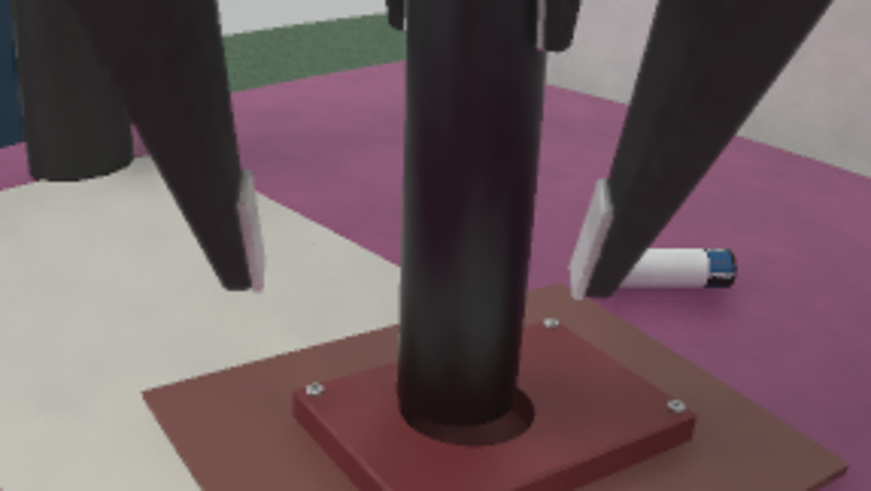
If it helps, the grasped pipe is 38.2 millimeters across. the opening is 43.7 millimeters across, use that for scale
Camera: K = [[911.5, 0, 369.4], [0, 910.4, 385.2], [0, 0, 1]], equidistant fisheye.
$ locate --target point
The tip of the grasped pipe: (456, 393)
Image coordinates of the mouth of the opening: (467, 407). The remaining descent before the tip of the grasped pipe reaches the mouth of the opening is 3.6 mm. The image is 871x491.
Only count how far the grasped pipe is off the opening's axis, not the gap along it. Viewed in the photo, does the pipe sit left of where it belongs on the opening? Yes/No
Yes
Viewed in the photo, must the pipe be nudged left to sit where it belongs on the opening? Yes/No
No
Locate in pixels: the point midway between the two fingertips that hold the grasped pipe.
(476, 38)
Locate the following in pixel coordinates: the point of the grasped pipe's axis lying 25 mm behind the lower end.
(461, 323)
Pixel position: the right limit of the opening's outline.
(535, 412)
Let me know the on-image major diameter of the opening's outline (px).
136 px
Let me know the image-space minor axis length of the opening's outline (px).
74 px
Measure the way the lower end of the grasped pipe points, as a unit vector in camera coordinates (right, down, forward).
[-0.01, 0.85, 0.52]
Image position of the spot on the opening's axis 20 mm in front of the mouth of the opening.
(471, 352)
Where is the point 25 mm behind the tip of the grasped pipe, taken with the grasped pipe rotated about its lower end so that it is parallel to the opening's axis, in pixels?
(461, 323)
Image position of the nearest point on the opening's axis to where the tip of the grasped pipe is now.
(468, 397)
